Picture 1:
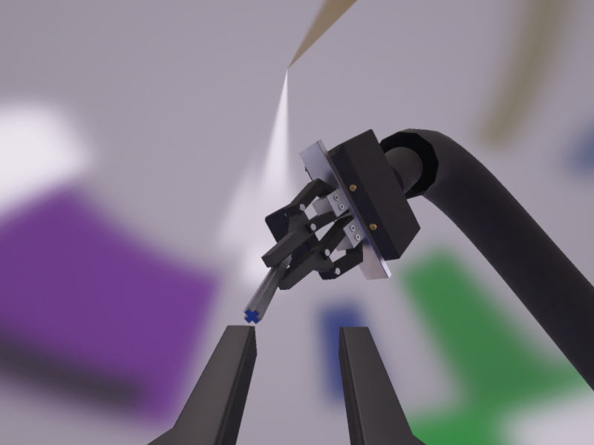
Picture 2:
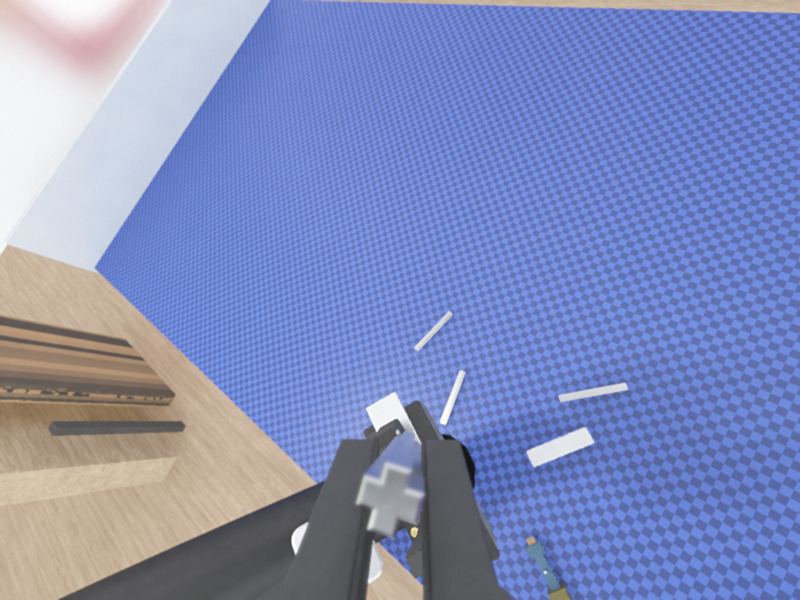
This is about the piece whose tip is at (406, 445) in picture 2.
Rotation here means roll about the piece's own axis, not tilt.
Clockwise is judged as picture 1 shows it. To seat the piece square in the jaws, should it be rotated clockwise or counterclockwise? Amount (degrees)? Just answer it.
Clockwise, 15°
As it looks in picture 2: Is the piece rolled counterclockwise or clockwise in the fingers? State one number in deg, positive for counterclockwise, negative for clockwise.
-15
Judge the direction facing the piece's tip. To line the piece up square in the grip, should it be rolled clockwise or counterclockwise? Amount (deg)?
Clockwise, 15°
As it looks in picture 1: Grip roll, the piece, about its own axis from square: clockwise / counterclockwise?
Counterclockwise
